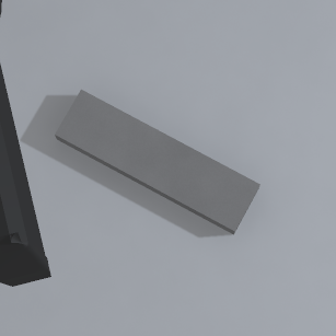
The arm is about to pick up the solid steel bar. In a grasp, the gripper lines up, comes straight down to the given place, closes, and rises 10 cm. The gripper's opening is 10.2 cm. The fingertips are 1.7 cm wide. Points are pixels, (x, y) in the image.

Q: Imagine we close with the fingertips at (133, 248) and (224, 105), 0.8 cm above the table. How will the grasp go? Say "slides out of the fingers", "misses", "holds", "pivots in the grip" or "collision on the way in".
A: holds
